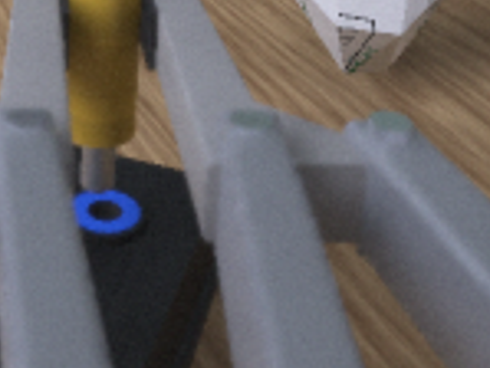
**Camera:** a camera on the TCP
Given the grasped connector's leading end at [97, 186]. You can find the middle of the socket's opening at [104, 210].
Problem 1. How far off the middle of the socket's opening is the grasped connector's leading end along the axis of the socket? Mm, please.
7.6 mm
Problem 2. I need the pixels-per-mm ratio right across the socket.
6.0
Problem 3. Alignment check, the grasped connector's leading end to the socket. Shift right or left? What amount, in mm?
1.3 mm right
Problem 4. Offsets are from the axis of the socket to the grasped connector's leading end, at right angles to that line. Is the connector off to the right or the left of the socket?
It's off to the left.
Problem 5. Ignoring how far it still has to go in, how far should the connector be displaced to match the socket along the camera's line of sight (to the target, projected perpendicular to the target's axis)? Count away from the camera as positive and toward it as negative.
+4.6 mm
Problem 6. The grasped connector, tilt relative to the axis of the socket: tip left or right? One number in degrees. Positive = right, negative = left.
-0.1
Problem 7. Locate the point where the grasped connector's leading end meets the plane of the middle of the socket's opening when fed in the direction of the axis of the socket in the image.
[96, 227]
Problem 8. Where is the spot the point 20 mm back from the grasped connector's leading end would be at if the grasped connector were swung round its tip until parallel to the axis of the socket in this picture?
[101, 74]
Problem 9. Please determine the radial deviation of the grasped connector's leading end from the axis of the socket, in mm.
4.8
